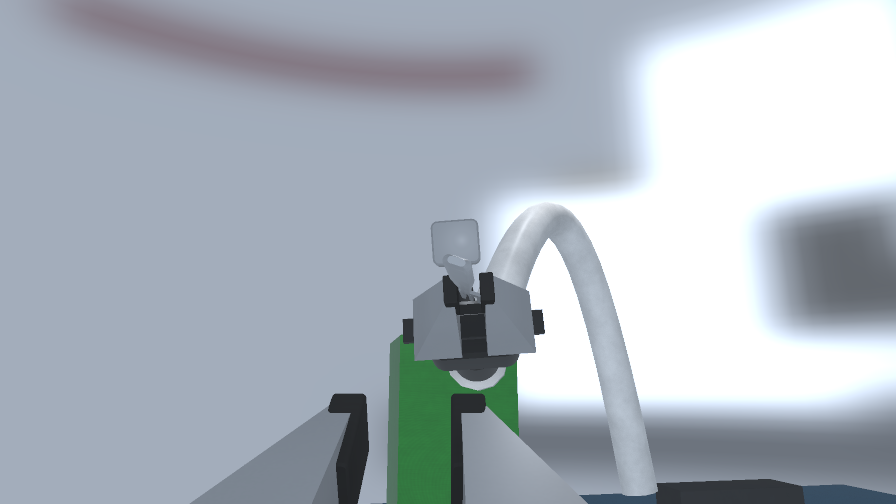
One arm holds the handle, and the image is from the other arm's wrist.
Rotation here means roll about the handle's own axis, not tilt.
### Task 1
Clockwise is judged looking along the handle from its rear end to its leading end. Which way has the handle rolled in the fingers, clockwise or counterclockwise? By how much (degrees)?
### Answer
22° counterclockwise
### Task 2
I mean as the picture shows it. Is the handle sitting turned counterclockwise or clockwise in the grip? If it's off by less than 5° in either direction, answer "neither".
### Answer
clockwise
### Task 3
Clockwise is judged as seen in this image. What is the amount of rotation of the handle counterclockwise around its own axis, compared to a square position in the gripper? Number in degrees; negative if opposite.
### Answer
-22
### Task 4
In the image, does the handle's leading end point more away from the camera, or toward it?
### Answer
toward
